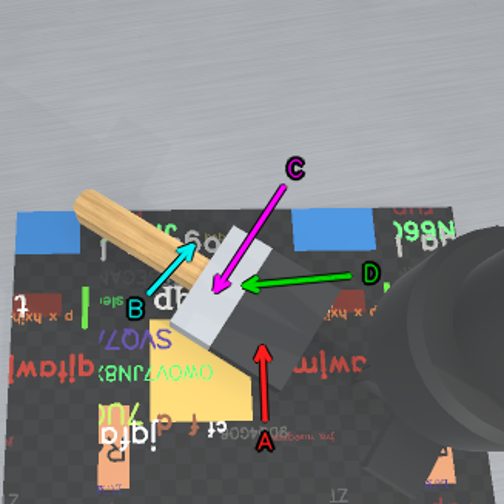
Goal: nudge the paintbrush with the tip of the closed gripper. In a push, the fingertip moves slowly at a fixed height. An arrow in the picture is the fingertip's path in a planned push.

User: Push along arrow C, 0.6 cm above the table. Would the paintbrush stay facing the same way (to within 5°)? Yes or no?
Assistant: Yes
